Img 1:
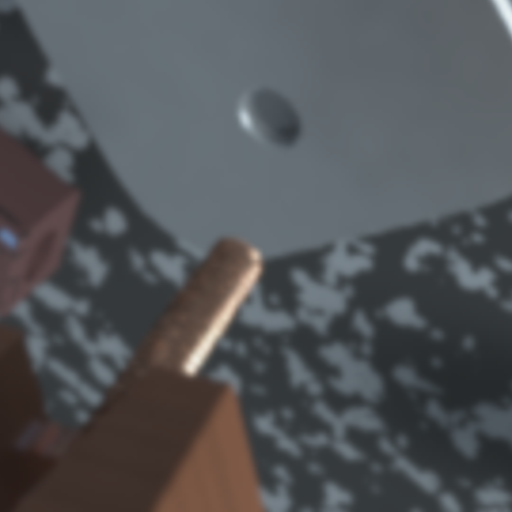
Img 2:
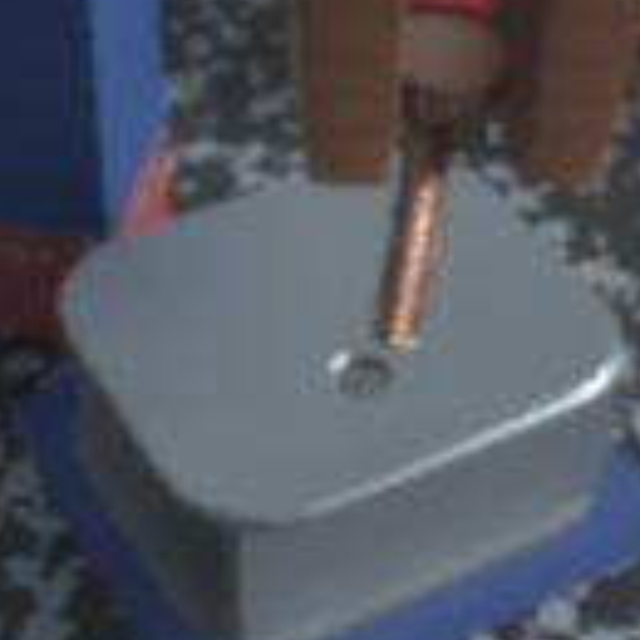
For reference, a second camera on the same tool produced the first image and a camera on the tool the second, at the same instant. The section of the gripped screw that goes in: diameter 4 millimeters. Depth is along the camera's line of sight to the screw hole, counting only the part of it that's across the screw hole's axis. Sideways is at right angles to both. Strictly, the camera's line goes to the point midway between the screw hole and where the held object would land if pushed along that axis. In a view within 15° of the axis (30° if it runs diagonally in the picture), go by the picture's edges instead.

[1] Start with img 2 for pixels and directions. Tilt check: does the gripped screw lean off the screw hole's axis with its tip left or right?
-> left
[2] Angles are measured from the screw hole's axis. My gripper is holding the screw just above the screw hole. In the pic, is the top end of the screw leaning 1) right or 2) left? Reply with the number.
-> 1
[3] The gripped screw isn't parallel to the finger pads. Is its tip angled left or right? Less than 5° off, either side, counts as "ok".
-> ok
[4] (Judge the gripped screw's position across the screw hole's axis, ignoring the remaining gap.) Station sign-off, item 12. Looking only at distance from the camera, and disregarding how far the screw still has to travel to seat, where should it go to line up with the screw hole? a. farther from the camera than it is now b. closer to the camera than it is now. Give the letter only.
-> a
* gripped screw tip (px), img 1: (238, 256)
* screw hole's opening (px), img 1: (270, 118)
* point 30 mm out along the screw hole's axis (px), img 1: (49, 334)
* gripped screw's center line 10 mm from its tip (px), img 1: (182, 336)
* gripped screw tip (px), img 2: (394, 333)
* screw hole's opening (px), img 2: (362, 374)
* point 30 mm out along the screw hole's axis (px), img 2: (371, 97)
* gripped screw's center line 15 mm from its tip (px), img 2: (421, 190)
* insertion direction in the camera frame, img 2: [0.05, 0.82, 0.56]
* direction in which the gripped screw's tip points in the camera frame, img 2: [-0.05, 0.82, 0.57]
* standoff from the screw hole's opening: 10.5 mm
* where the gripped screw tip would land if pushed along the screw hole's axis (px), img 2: (389, 423)
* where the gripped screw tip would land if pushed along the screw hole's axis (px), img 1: (302, 186)
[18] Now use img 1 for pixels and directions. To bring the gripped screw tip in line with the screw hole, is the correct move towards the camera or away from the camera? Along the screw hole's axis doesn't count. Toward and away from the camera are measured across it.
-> towards
